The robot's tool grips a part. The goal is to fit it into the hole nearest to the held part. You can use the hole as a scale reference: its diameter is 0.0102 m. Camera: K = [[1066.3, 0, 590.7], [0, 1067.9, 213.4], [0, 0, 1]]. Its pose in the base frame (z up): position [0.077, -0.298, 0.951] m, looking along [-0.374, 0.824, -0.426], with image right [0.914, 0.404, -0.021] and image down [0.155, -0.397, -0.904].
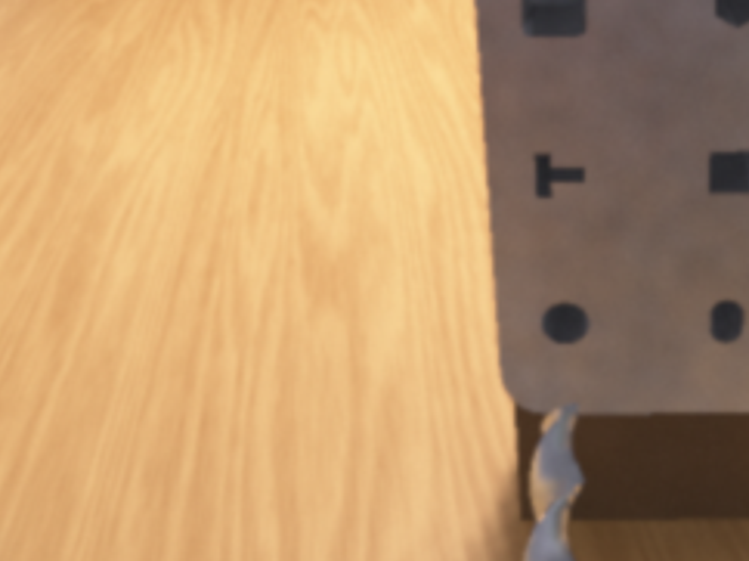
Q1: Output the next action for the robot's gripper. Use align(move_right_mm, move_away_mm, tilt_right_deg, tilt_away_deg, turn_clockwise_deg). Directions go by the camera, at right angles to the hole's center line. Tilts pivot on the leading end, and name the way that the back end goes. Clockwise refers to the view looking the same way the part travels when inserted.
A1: align(-0.3, 0.0, 0, 0, 0)
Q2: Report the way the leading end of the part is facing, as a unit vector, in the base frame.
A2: [-0.39, 0.92, 0.00]
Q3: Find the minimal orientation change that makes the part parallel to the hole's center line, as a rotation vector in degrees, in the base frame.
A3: [0, 0, 0]
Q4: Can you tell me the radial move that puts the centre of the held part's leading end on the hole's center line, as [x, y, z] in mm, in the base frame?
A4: [-0.3, -0.1, 0.0]
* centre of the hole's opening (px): x=565, y=323
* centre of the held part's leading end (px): x=561, y=418
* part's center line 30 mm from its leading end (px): x=553, y=533
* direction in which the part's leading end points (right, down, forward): [0.01, -0.43, 0.90]
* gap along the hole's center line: 32.9 mm
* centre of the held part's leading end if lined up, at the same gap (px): x=559, y=418
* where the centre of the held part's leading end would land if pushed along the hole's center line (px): x=566, y=323
